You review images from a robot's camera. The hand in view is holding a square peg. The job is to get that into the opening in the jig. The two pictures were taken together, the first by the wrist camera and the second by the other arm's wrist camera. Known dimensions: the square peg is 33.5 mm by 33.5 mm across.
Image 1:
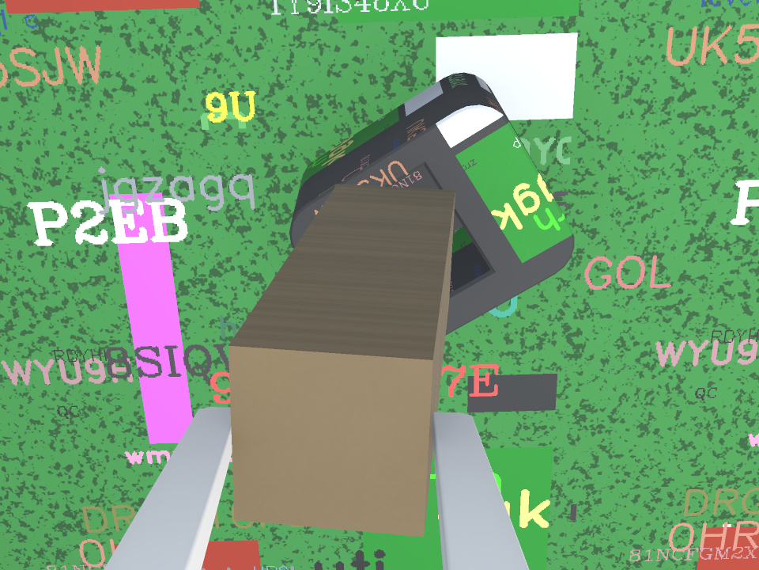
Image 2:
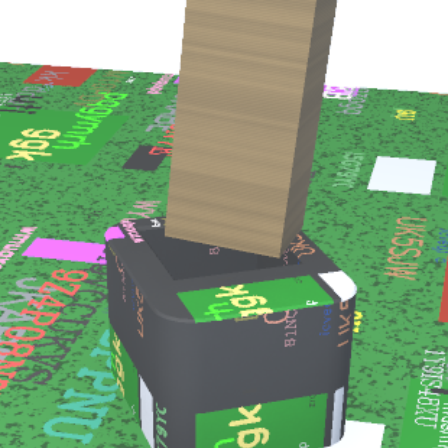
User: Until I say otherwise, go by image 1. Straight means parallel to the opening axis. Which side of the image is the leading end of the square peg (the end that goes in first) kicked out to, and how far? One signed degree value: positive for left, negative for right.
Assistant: -6°
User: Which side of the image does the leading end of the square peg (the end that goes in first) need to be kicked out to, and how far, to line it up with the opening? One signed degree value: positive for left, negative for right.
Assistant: 6°
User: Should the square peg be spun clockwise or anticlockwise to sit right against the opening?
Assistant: anticlockwise
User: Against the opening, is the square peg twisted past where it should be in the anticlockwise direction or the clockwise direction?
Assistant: clockwise
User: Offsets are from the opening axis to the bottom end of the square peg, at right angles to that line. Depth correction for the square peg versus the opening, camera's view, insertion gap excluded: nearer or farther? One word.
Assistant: farther
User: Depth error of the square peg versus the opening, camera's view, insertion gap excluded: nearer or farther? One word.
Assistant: nearer
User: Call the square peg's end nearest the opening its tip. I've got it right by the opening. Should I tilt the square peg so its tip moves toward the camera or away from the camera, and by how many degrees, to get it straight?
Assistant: Tip toward the camera, 5°
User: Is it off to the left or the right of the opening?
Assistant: left
